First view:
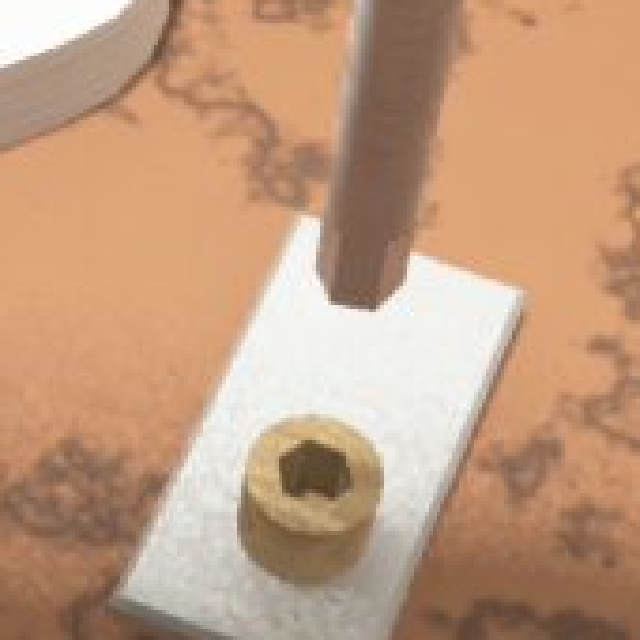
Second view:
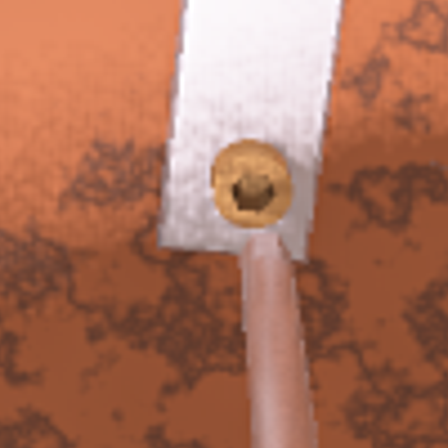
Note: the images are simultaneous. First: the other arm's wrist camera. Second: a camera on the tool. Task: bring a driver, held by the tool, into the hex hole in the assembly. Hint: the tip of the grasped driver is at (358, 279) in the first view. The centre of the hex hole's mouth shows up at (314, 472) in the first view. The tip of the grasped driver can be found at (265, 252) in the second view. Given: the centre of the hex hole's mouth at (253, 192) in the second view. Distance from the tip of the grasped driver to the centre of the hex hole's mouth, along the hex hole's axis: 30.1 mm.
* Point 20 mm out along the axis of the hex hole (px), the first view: (342, 351)
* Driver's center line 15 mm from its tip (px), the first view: (379, 165)
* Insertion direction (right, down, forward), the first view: [-0.02, 0.46, 0.89]
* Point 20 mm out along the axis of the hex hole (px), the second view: (261, 231)
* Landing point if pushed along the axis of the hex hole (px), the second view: (252, 191)
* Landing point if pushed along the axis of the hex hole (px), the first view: (314, 471)
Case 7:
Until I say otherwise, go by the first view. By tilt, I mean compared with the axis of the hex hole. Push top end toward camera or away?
away
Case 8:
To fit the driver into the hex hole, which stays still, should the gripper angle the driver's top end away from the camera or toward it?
Angle the top end 3 degrees away from the camera.
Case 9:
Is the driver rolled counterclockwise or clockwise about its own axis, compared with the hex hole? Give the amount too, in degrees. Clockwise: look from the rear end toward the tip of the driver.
9° counterclockwise
